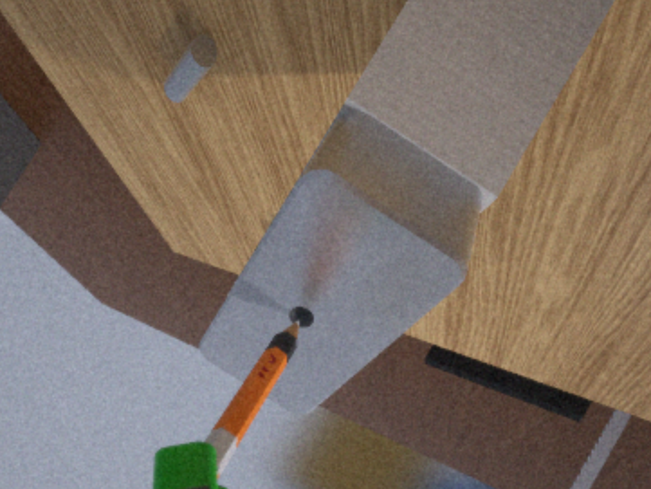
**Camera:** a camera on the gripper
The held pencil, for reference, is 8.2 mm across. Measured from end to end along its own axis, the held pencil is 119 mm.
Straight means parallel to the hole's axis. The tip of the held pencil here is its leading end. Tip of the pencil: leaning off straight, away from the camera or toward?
Away
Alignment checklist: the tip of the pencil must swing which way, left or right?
left
